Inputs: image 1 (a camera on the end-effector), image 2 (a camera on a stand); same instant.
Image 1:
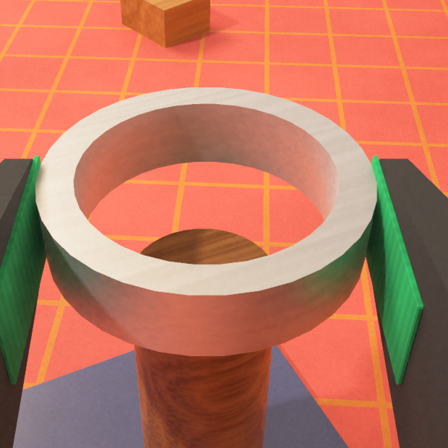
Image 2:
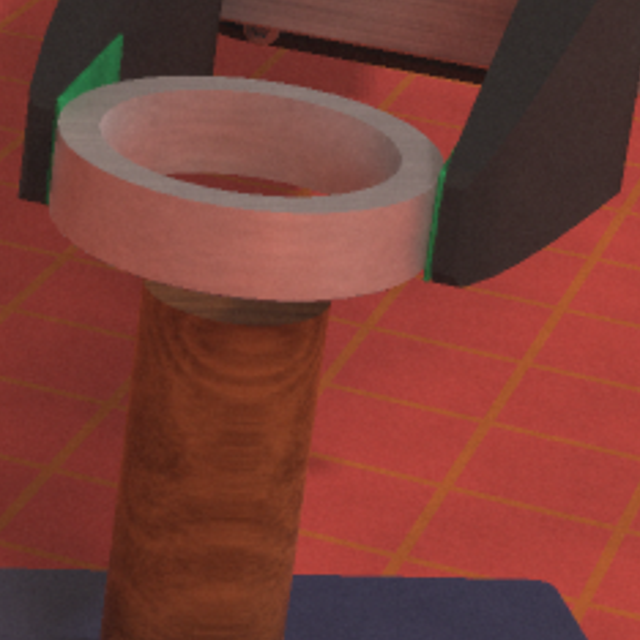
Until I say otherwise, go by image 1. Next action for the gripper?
It's lined up and straight, so push it straight on.
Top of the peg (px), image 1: (202, 277)
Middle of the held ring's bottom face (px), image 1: (206, 233)
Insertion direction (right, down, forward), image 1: [0.00, 0.75, 0.66]
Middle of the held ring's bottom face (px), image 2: (239, 227)
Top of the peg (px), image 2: (237, 287)
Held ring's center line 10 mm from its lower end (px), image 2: (250, 142)
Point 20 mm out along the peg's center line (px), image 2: (259, 119)
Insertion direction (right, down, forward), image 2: [-0.09, 0.93, 0.35]
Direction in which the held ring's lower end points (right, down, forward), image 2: [-0.09, 0.93, 0.35]
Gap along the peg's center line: 7.5 mm
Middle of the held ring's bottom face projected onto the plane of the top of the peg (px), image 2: (231, 289)
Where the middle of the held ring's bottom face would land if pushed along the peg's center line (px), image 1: (206, 273)
